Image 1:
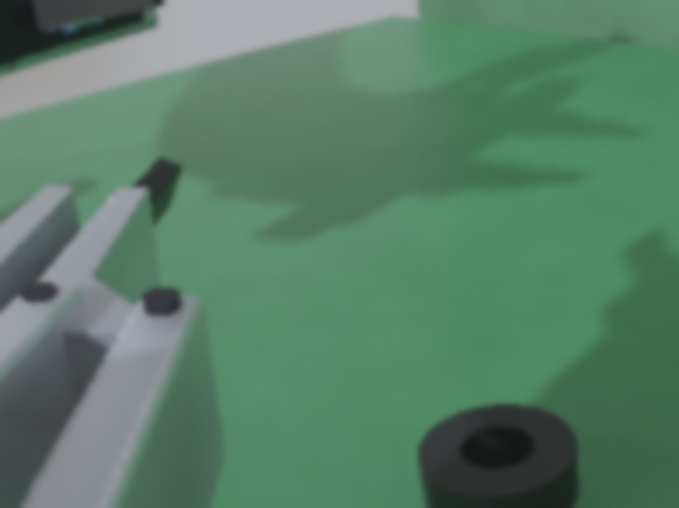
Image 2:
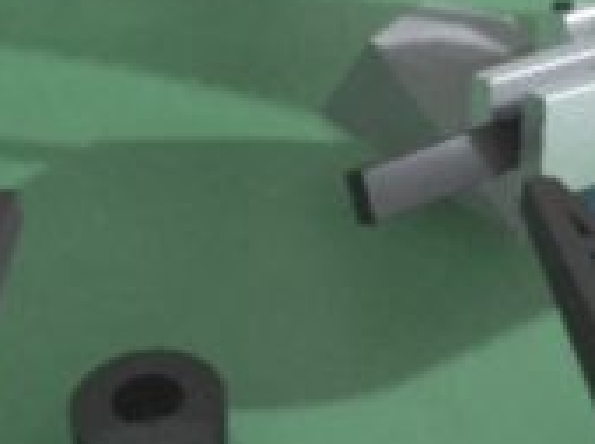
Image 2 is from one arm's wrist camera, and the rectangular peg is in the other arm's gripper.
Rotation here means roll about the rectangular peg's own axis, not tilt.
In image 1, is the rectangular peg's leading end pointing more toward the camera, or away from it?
Away

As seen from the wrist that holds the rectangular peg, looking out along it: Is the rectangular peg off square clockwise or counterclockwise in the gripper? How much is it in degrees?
Clockwise, 22°

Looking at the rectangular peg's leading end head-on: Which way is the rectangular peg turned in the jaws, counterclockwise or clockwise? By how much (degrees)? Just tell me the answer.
Counterclockwise, 22°

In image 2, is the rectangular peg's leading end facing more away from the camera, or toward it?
Toward
